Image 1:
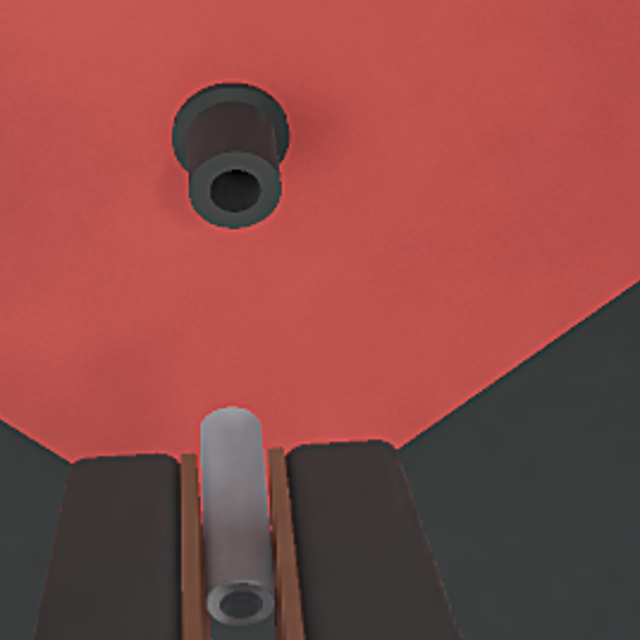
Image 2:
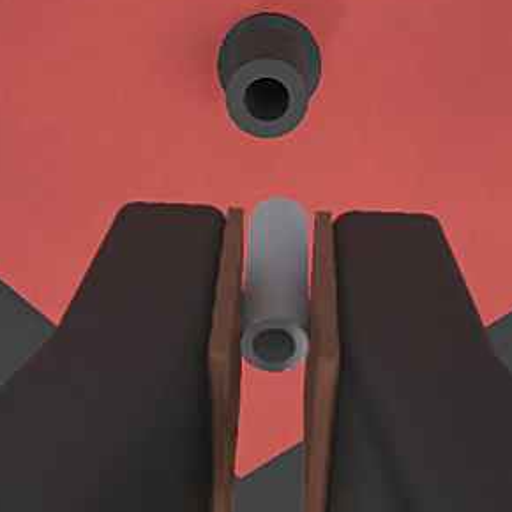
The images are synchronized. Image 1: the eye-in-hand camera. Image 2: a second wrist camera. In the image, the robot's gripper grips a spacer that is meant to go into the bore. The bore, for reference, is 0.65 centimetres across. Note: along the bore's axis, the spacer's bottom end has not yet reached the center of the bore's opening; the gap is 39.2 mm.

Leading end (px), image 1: (230, 429)
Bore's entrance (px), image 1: (235, 191)
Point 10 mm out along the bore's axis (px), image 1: (239, 238)
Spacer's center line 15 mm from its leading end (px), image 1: (237, 545)
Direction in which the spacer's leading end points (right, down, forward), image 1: [-0.03, -0.58, 0.81]
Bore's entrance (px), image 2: (266, 99)
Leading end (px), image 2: (278, 223)
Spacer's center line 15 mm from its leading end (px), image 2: (275, 303)
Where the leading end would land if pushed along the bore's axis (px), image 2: (284, 83)
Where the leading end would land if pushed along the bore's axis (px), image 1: (217, 208)

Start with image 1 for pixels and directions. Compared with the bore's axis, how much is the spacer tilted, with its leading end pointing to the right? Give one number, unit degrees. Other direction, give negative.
0

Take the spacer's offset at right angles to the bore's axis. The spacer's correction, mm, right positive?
2.4 mm

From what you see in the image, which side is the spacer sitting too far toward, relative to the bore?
The left

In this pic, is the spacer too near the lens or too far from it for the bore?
Too far

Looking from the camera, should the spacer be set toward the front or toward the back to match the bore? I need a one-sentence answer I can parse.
It should be set toward the front.

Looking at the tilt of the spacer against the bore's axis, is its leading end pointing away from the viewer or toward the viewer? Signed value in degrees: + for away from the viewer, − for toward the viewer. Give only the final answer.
0

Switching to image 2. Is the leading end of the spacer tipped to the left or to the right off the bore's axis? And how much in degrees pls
0°
